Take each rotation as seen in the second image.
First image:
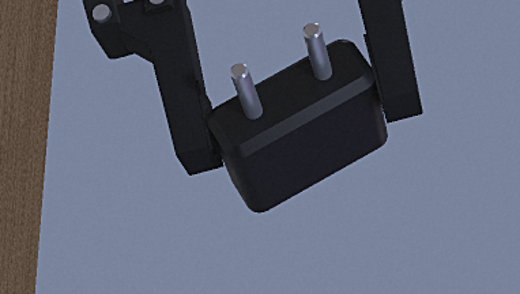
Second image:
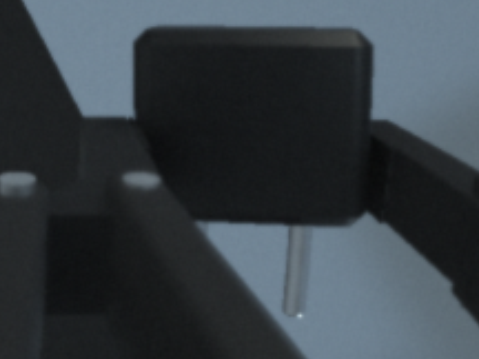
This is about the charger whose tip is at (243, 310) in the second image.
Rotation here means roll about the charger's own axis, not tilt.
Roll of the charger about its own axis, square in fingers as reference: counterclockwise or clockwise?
clockwise

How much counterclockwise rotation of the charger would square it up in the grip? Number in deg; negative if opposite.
18

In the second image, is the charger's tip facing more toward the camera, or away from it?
away
